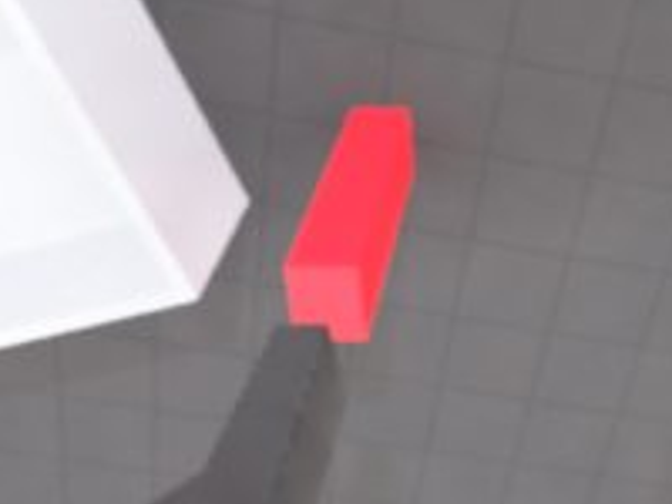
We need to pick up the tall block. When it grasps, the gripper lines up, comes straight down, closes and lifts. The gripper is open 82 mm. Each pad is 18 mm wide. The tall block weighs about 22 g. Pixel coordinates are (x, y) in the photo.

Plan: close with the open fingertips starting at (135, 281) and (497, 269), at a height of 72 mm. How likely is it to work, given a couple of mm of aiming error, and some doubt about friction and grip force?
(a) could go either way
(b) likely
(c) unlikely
a
